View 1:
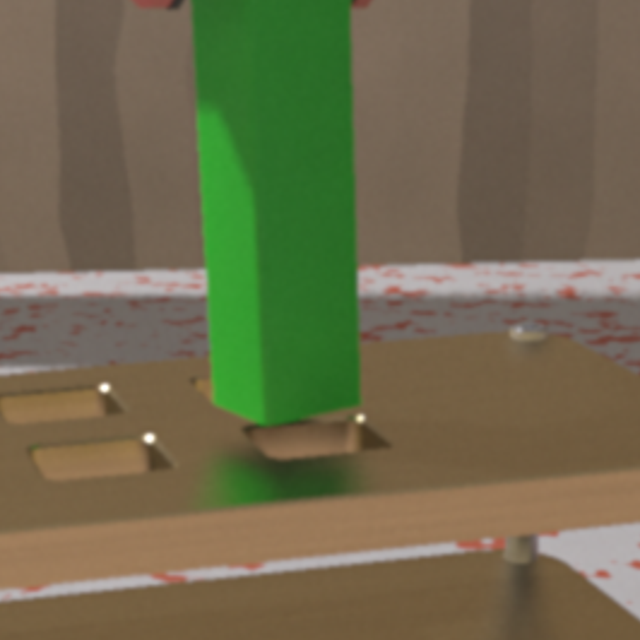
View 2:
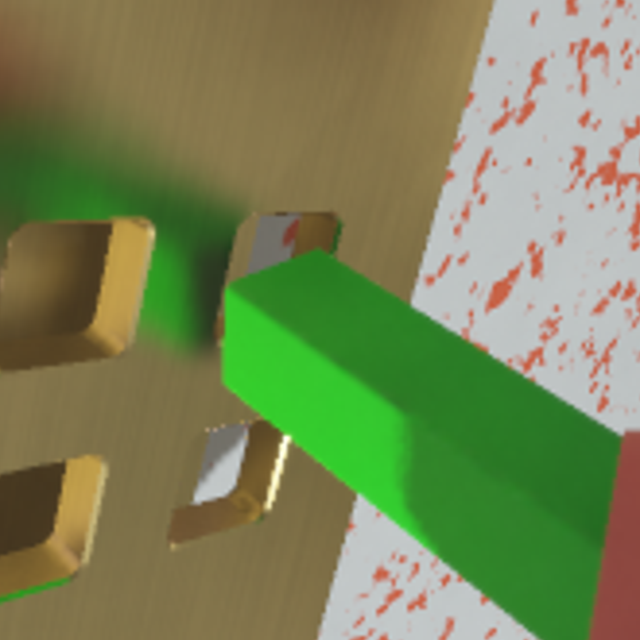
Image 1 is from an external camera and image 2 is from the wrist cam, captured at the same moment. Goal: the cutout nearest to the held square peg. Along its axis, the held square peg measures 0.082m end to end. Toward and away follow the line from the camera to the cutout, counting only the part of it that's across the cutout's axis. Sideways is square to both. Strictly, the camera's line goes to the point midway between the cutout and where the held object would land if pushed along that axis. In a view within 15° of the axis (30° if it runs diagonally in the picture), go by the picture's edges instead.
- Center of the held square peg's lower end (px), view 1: (286, 403)
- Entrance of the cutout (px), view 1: (317, 436)
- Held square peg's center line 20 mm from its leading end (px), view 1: (280, 240)
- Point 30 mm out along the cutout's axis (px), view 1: (317, 187)
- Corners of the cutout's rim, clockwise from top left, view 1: (240, 426), (359, 415), (398, 446), (274, 458)
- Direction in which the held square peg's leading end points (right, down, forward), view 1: [0.07, 0.90, 0.44]
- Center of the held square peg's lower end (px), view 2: (273, 317)
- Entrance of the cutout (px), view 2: (280, 278)
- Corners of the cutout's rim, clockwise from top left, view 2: (242, 218), (342, 214), (313, 331), (213, 345)
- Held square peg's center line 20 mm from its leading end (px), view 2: (397, 404)
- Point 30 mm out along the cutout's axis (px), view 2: (471, 396)
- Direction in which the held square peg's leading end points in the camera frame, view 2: [-0.67, -0.39, 0.64]
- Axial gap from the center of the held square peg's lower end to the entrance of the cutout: 4 mm
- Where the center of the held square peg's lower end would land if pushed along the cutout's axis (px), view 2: (254, 304)
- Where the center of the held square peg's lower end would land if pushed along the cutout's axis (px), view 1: (287, 432)
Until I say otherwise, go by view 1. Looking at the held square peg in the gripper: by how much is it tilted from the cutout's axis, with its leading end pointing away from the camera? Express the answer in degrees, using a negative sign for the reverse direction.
1
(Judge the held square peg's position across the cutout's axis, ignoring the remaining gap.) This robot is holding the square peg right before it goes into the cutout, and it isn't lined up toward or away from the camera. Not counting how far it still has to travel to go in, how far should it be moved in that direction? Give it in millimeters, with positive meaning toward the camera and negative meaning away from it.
+2 mm
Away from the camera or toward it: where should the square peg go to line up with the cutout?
Toward it
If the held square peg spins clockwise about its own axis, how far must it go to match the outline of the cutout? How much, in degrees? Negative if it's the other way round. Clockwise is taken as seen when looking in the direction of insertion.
15
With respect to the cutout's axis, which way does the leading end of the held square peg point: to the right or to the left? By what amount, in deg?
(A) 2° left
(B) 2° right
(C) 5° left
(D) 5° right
B
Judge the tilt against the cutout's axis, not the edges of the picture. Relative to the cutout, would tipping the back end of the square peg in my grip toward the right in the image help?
Yes
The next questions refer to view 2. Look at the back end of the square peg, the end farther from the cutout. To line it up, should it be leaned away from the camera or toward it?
Toward it
